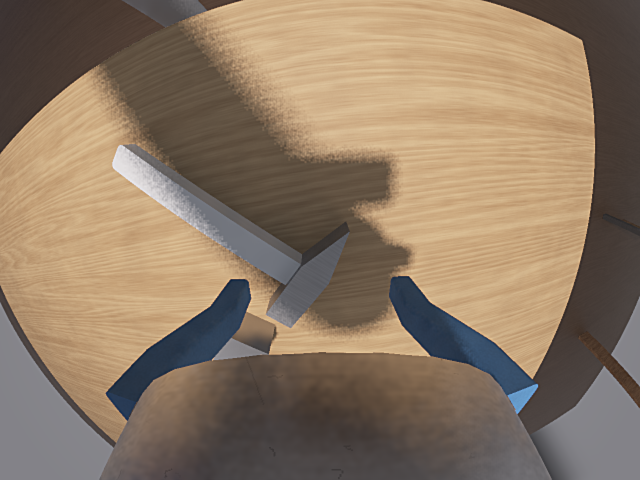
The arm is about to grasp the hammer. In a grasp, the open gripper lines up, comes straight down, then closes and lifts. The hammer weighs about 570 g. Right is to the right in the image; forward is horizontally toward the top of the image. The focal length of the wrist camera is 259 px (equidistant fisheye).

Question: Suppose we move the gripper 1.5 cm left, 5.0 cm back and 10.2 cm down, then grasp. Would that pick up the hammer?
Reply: Yes

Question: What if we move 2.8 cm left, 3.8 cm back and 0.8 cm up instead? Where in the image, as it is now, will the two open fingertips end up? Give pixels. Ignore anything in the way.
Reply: [207, 355] and [327, 361]

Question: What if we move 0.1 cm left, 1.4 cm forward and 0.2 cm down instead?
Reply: [245, 261] and [390, 259]

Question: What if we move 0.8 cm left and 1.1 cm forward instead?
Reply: [230, 269] and [375, 267]

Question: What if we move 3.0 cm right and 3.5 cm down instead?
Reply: [316, 258] and [423, 255]
